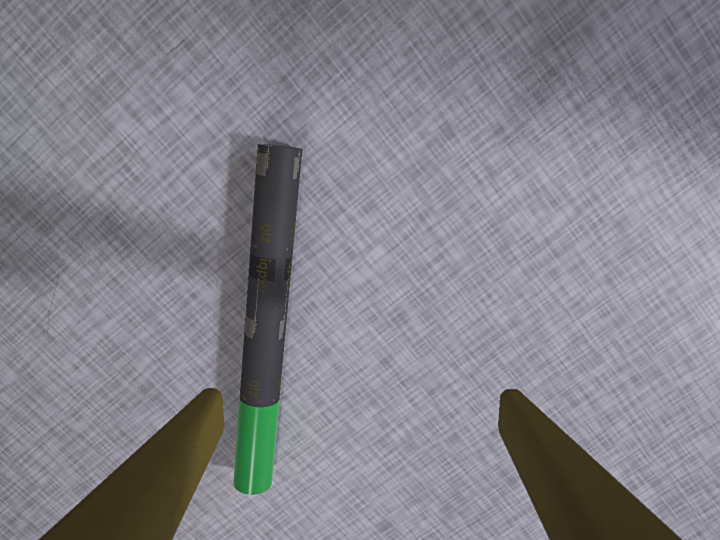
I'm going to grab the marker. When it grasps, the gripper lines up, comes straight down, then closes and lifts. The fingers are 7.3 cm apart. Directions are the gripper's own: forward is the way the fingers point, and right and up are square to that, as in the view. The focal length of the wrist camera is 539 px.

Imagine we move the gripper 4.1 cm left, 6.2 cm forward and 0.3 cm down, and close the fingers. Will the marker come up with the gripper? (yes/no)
no

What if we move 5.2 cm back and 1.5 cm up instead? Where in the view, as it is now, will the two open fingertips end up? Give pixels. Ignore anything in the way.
[139, 487] and [583, 488]
